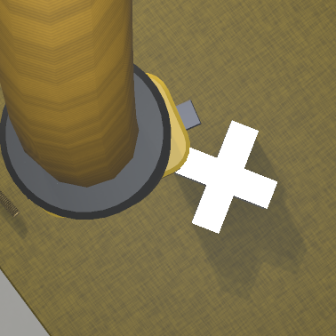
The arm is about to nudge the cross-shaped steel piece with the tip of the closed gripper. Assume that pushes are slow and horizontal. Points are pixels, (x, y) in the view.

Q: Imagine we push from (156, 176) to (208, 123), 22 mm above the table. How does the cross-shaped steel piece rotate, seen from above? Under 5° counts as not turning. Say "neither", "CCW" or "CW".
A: CW
